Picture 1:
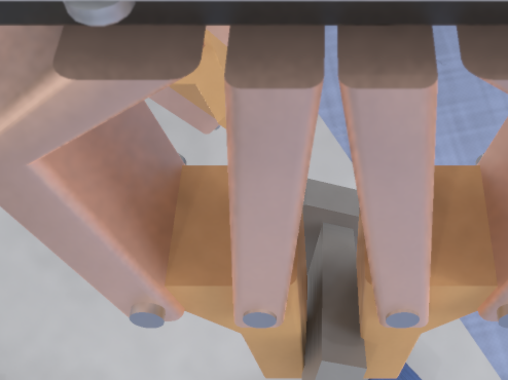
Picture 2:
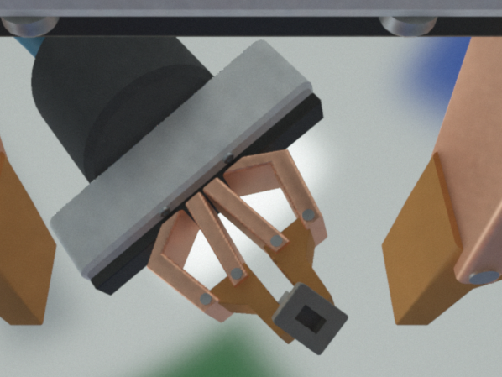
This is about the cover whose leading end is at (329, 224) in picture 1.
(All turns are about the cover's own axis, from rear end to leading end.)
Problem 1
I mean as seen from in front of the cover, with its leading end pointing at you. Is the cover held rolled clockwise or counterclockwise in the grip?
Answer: Counterclockwise
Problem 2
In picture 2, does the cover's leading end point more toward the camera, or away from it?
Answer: Toward
